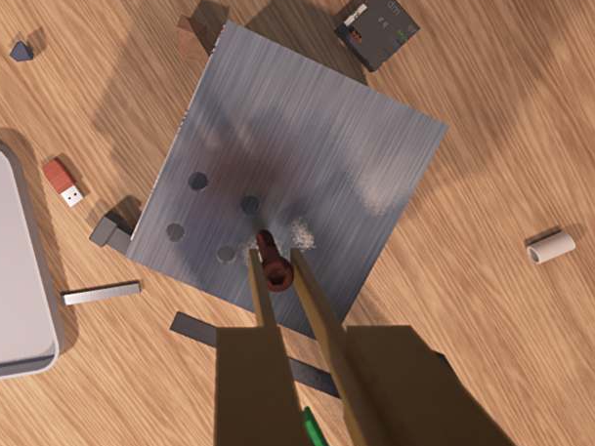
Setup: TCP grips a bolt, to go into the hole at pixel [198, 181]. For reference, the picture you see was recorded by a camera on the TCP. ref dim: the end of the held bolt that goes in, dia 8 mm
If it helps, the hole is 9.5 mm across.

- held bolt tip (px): (264, 237)
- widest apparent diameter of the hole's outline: 20 px
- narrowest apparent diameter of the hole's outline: 19 px
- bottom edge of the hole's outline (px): (198, 191)
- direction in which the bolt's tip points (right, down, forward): [0.01, -0.19, 0.98]

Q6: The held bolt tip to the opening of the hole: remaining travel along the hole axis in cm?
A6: Unclear when looking along the axis: roughly 0.00 to 1.60 cm. A look from the side would settle it.
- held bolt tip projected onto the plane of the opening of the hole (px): (262, 232)

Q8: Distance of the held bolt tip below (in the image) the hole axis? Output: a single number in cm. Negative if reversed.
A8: 2.49

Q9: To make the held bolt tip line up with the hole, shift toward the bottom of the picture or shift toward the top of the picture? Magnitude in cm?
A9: 2.49 cm up

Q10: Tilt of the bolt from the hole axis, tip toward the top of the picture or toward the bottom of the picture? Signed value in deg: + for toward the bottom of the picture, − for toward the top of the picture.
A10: 0

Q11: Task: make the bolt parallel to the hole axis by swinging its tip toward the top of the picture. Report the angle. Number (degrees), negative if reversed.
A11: 0
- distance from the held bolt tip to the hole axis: 4.00 cm
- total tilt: 0 degrees
